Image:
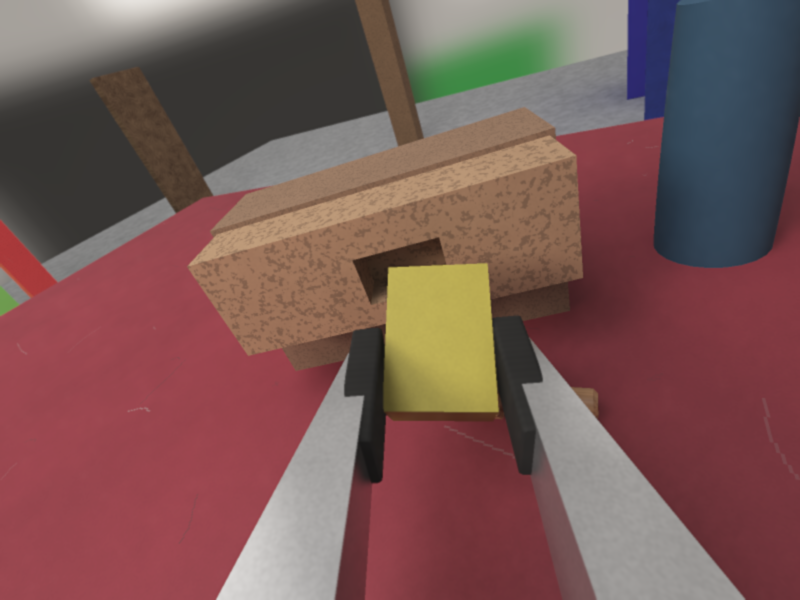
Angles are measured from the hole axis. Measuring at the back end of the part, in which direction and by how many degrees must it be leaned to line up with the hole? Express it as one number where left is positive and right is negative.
-2.6°

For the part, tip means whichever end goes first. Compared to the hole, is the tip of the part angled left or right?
Right.

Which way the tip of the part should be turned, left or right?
It should be turned to the left.

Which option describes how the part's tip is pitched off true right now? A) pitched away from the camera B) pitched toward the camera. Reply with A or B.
B

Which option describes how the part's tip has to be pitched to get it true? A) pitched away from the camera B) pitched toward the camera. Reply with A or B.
A

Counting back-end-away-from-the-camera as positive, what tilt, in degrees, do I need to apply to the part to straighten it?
-31.5 degrees

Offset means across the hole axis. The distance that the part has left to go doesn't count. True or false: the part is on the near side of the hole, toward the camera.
True

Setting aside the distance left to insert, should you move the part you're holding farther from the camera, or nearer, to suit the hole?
Farther

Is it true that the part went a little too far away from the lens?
No

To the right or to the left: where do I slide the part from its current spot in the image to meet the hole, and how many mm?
To the left, 11 mm

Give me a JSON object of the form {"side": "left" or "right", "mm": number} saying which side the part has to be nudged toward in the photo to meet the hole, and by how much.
{"side": "left", "mm": 11}

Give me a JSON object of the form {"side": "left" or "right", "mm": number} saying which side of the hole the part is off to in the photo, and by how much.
{"side": "right", "mm": 11}

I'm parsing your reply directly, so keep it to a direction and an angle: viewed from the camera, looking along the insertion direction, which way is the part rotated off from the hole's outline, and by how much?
clockwise 9.9°

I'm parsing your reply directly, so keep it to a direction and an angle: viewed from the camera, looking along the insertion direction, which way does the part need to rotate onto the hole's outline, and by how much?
counterclockwise 9.9°

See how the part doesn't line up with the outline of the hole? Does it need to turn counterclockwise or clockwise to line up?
counterclockwise
